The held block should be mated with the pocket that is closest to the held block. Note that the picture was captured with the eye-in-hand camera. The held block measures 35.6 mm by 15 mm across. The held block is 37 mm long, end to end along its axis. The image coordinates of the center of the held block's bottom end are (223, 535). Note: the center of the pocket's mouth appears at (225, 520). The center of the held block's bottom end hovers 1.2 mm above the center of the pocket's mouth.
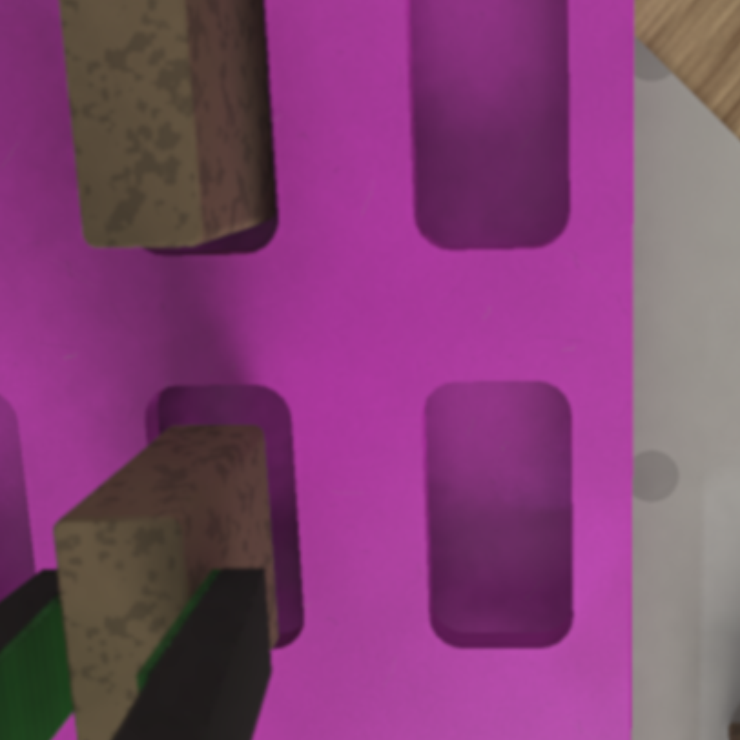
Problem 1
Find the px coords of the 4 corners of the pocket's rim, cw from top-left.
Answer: (141, 385), (289, 383), (306, 649), (165, 649)
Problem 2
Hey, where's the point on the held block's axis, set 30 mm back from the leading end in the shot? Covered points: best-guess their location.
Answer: (151, 632)
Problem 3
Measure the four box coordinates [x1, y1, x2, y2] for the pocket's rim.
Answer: [141, 383, 306, 649]
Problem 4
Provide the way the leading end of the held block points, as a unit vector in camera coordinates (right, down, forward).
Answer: [0.04, -0.19, 0.98]
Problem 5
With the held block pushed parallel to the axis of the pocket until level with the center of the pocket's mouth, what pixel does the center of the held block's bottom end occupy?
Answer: (226, 532)
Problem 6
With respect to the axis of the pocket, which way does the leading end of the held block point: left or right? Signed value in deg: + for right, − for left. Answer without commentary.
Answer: 0
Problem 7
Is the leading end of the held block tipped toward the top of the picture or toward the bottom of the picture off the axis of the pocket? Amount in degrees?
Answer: 0°
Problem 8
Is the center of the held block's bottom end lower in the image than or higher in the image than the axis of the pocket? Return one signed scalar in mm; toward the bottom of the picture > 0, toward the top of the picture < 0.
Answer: 1.9
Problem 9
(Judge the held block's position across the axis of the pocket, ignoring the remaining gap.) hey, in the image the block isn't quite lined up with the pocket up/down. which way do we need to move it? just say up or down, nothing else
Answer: up
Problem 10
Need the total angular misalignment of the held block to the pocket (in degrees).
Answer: 0°
